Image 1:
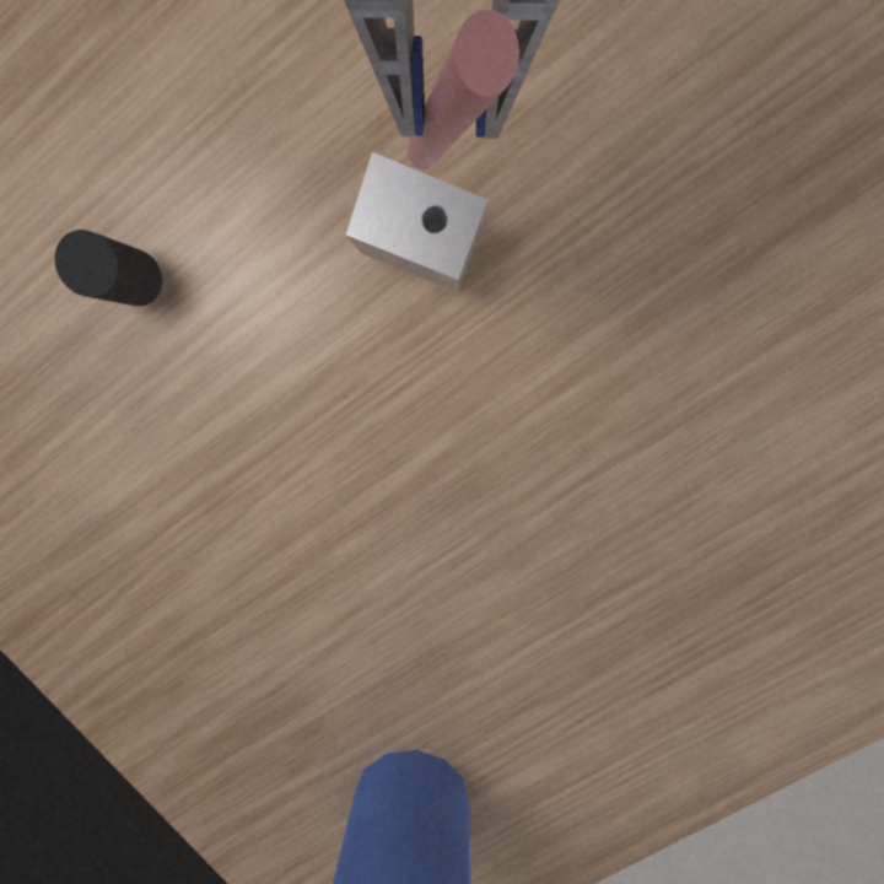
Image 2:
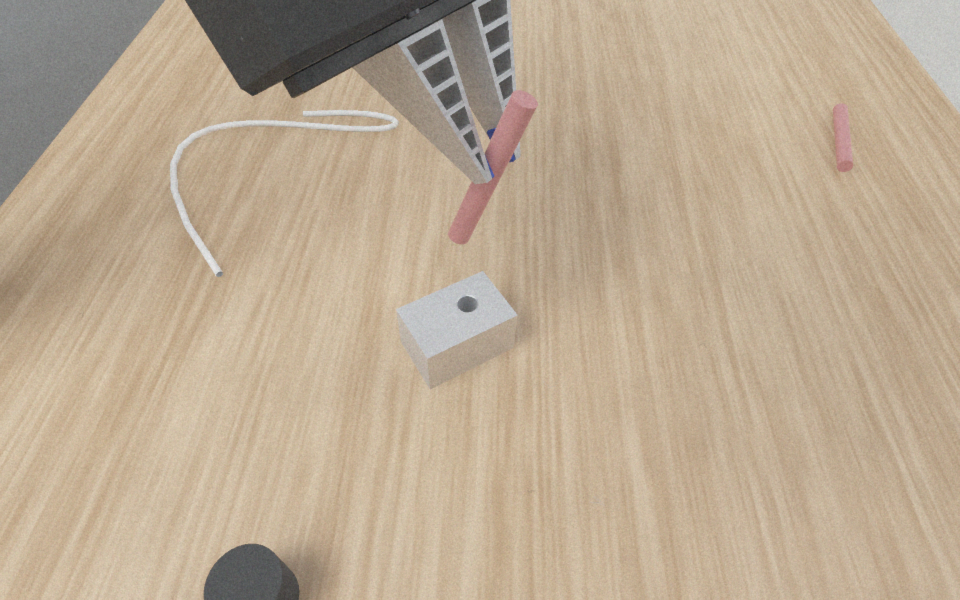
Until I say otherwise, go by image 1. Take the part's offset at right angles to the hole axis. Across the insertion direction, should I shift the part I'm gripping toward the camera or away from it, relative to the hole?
I should shift it toward the camera.

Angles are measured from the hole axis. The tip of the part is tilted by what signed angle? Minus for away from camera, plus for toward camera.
-17°

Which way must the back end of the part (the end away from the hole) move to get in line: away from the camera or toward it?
Away from the camera

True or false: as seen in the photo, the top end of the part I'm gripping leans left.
False

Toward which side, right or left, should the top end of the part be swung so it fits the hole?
left

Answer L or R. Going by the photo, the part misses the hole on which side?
L

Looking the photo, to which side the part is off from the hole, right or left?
Left
